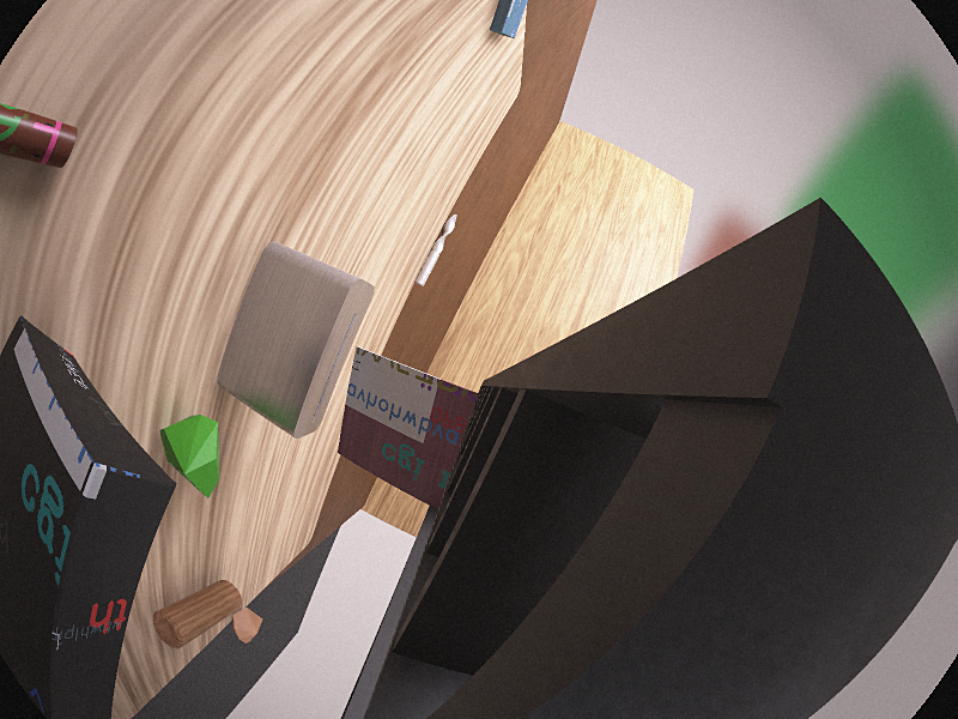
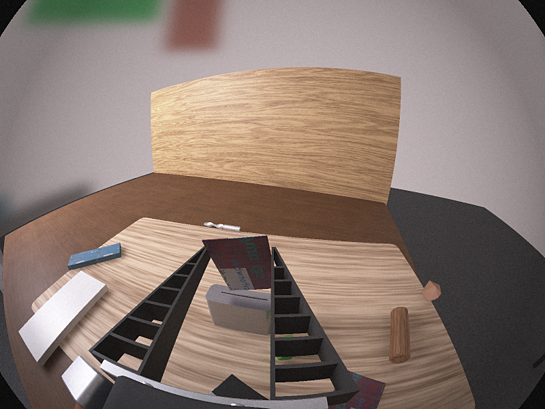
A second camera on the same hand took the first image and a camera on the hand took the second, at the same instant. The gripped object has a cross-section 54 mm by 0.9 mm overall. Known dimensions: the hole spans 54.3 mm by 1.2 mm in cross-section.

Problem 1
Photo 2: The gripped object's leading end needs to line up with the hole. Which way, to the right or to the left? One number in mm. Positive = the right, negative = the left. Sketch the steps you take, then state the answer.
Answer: Tip at (253, 289), hole at (243, 295)
Gap along the axis ≈ 11.2 mm
Pushed straight in, it lands at (254, 296)
Its miss has a component of 10.2 px to the right
Scale that way ≈ 0.88 px/mm
Offset = 10.2 / 0.88 = 11.6 mm
Answer: -11.6
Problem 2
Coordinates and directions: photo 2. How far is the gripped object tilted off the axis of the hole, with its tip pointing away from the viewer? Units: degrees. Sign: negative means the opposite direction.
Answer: +15
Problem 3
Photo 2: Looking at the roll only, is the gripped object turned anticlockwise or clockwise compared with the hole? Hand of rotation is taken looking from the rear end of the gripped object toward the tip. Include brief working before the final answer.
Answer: Across its tip, its midline runs from (231, 290) to (277, 287)
Matched to the hole, that would run from (232, 287) to (276, 291)
So it's rolled about 9° anticlockwise
Answer: anticlockwise
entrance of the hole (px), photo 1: (332, 370)
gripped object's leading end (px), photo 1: (345, 402)
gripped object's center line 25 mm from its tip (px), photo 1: (387, 423)
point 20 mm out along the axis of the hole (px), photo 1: (368, 389)
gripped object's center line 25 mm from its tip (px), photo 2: (249, 278)
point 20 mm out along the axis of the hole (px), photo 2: (242, 283)
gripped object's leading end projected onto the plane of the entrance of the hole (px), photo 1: (326, 391)
